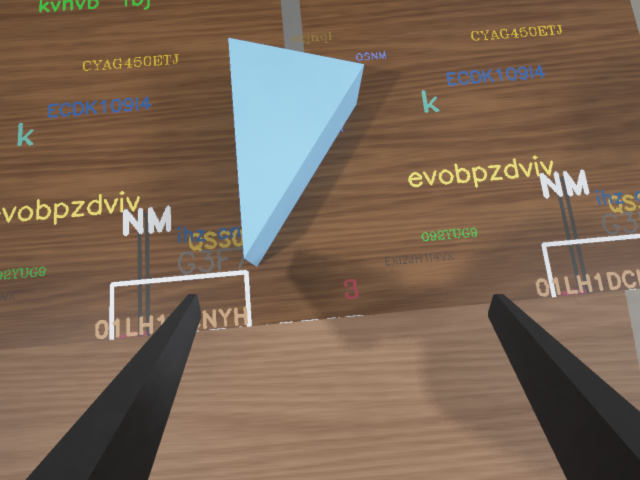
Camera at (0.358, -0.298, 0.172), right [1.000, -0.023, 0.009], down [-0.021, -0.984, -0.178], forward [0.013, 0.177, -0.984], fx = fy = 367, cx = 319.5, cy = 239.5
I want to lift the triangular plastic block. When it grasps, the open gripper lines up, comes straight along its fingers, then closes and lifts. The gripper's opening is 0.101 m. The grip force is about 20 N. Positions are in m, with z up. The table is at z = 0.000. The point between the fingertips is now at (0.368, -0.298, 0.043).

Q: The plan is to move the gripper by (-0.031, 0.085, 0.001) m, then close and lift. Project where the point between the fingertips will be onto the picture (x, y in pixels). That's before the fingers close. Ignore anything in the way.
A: (256, 82)

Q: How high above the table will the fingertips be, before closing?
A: 0.044 m

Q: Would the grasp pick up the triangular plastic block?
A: No
